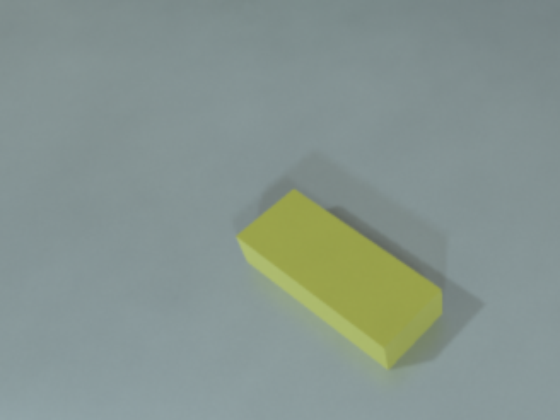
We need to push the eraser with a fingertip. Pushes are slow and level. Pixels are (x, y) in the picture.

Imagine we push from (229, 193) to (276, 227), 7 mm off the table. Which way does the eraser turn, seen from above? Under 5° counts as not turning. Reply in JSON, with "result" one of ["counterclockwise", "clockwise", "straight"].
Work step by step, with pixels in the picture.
In the picture, it goes mostly right.
The center of mass is at (338, 274).
The push's line passes through the center of mass.
Pushing right, through the center of mass, slides it with almost no turn.
Answer: {"result": "straight"}
